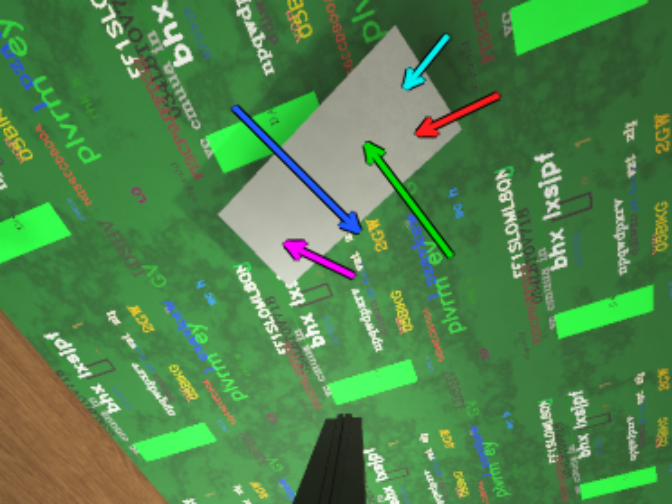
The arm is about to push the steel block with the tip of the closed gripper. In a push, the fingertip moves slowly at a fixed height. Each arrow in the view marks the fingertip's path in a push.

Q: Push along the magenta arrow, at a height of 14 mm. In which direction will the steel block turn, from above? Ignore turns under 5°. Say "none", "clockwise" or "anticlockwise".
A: clockwise
